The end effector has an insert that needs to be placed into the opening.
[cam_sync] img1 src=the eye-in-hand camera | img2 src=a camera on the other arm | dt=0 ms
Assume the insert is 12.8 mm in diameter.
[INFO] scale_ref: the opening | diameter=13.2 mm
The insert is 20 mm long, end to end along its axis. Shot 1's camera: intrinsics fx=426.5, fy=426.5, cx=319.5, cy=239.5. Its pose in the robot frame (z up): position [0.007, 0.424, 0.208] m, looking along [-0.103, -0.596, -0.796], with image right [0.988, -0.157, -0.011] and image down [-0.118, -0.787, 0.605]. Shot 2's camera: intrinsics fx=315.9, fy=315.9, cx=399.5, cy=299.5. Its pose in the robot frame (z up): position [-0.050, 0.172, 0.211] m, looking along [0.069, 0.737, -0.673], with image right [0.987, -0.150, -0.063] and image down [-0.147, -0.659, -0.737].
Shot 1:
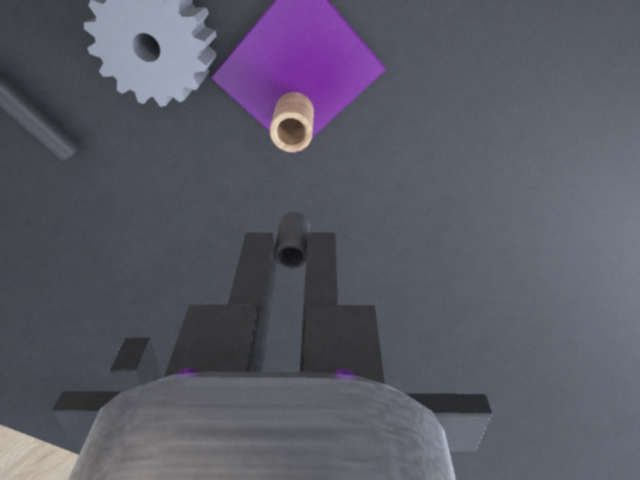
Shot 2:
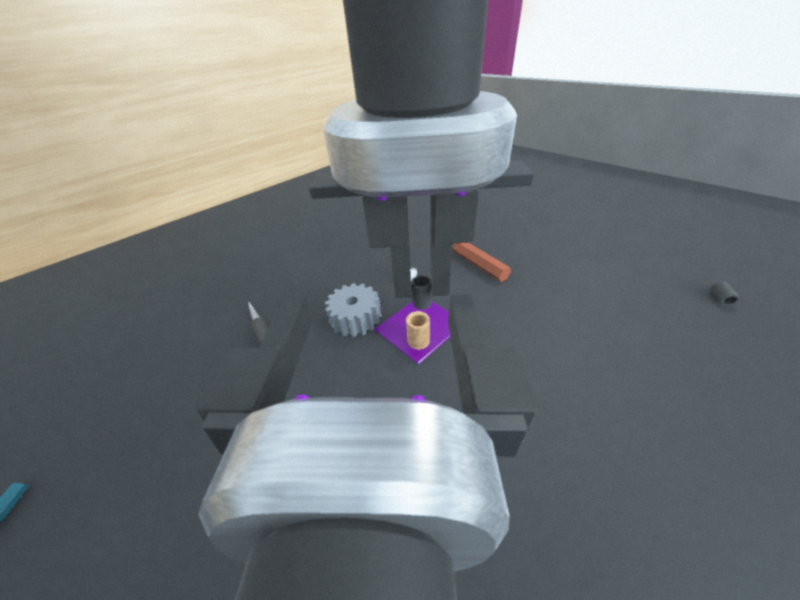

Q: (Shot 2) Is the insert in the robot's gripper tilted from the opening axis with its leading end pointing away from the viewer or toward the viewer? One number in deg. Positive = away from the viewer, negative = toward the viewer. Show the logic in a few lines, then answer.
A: If it were straight, the insert would be seen about 47° from end-on
It's seen about 44° from end-on
Its tail end leans 47 - 44 = 3° toward the viewer, so its leading end points away from the viewer
Answer: 3
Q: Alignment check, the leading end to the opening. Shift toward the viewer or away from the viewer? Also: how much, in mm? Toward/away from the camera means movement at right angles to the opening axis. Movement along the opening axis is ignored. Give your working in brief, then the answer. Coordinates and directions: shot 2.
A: Shot 2: leading end at (421, 302), opening at (417, 319)
Shot 1: leading end at (294, 224), opening at (291, 132)
Let g be the gap along the axis, d the offset away from shot 2's camera, and s the offset to the right in shot 2
s ≈ 3.4 mm
In shot 2 it looks 11.2 mm out along the axis: 0.69 g + 0.72 d - 0.01 s = 11.2
In shot 1 it looks 35.8 mm out along the axis: 0.4 g - 0.9 d - 0.16 s = 35.8
Solving: g = 39.9 mm, d = -22.6 mm
Answer: away, 22.6 mm
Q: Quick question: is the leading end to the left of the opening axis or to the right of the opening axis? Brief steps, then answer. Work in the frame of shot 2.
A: Leading end at (421, 302), opening at (417, 319)
Gap along the axis ≈ 39.6 mm
Pushed straight in, it lands at (422, 340)
Its miss has a component of 4.3 px to the right
Scale that way ≈ 1.27 px/mm
Offset = 4.3 / 1.27 = 3.4 mm
Answer: right
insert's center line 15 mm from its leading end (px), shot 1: (291, 248)
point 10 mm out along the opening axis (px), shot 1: (289, 142)
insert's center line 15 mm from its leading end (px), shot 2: (421, 286)
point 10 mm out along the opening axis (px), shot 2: (417, 310)
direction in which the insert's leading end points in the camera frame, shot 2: [0.07, 0.70, 0.71]
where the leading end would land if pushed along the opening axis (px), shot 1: (299, 177)
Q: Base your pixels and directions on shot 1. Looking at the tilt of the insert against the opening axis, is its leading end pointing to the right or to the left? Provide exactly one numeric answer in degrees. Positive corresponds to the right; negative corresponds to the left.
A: 0
